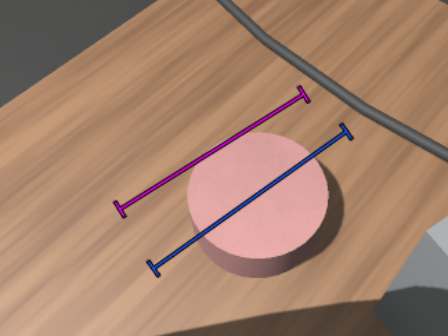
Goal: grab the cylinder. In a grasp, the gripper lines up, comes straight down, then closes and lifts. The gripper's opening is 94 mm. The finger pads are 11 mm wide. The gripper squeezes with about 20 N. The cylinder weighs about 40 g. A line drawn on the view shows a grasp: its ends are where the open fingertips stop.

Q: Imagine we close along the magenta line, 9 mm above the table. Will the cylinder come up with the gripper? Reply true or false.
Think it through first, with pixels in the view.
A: Open fingertips: (119, 209) and (303, 94)
Way in: clear.
The fingers overlap it by 11 mm from their tips.
They meet a corner or a slope.
That's too steep for friction to hold.
Answer: false
